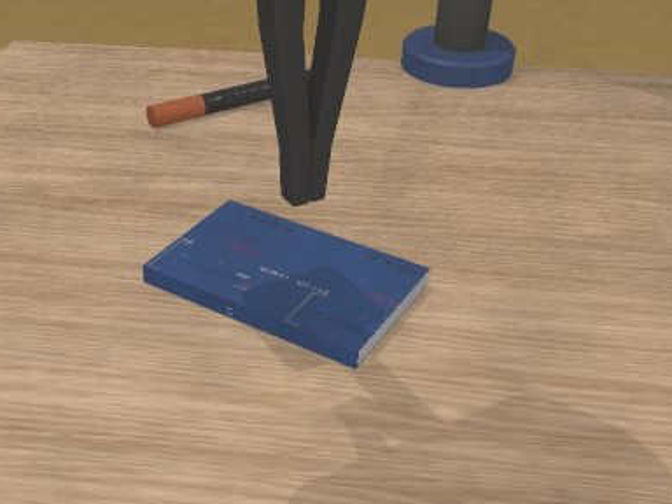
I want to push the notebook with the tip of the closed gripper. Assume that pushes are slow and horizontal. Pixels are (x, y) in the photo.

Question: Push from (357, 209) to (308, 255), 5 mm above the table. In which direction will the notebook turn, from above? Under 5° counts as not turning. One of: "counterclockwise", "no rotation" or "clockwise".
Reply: no rotation
